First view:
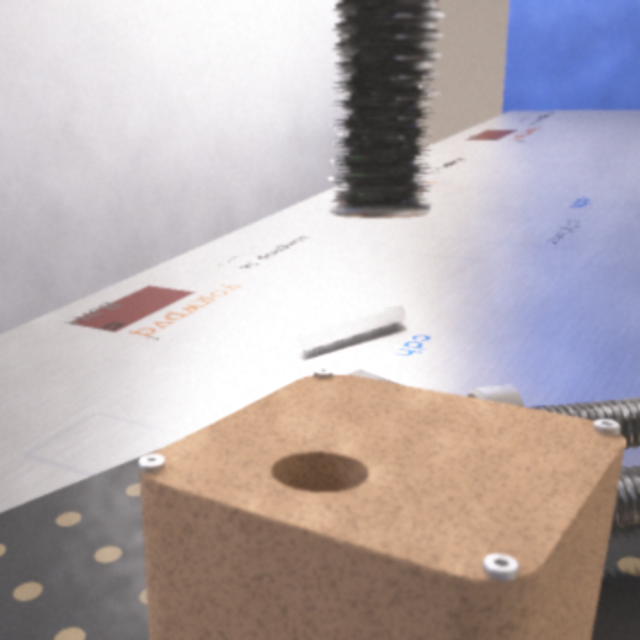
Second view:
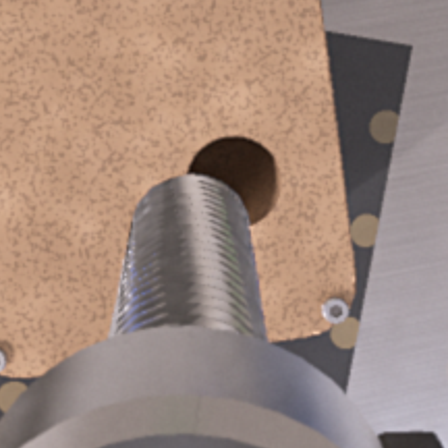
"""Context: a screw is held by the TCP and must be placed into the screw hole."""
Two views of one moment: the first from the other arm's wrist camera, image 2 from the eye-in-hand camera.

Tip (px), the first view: x=379, y=214
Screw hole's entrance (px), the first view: x=319, y=471
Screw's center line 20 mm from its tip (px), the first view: x=383, y=101
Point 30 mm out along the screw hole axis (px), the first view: x=323, y=331
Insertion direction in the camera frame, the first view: [0.01, 0.93, 0.37]
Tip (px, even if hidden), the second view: x=190, y=230
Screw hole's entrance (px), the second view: x=233, y=182
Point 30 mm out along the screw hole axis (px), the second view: x=243, y=221
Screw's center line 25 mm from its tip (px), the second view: x=188, y=285
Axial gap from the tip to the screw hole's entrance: 52 mm
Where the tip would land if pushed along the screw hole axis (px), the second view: x=184, y=162
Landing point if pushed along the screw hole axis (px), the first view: x=366, y=461
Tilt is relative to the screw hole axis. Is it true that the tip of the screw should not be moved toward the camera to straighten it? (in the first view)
Yes
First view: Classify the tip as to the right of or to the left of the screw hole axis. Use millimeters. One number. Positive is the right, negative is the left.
10
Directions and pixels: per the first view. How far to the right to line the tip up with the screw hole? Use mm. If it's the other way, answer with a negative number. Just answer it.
-10
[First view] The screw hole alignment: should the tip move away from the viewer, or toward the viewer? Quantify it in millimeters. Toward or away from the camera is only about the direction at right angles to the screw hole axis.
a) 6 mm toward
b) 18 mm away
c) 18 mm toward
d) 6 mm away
a
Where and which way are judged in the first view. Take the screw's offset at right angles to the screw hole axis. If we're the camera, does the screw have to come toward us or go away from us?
toward us
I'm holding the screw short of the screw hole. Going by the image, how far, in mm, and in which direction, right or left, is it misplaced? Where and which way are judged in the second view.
10 mm, left
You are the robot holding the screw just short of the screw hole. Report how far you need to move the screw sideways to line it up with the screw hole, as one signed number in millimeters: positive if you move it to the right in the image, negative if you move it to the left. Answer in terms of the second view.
+10 mm
